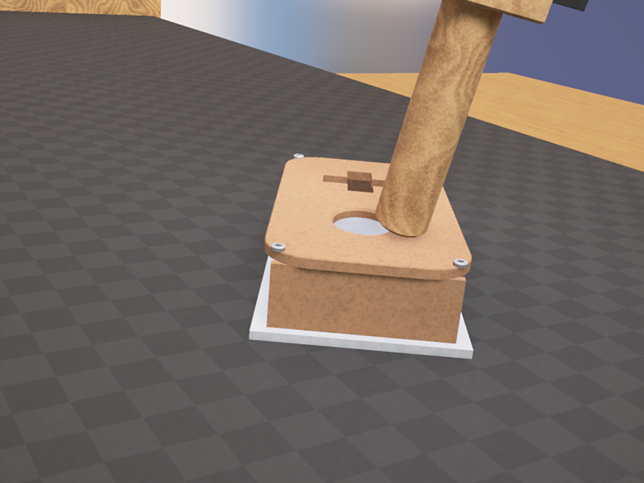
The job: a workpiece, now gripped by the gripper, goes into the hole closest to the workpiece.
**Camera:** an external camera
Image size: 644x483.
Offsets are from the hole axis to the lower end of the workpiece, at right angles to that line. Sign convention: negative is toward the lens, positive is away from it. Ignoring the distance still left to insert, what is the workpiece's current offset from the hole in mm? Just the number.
-7
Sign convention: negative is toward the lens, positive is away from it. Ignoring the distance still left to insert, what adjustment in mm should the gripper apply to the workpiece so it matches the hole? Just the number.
7
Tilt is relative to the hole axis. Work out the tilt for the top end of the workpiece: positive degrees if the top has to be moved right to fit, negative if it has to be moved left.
-10.4°
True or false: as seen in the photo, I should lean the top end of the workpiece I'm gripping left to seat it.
True
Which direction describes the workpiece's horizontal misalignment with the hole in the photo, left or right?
Right
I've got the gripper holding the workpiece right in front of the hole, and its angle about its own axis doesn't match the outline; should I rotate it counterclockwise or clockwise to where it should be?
Rotate it 3.0° counterclockwise.
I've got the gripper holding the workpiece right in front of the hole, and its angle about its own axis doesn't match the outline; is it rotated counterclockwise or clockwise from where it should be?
It's rotated 3.0° clockwise from where it should be.
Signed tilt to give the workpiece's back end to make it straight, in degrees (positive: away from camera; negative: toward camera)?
+4.3°
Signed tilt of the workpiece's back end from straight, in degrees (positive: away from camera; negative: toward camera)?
-4.3°
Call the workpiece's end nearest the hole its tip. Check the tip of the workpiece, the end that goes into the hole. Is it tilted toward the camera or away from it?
Away from it
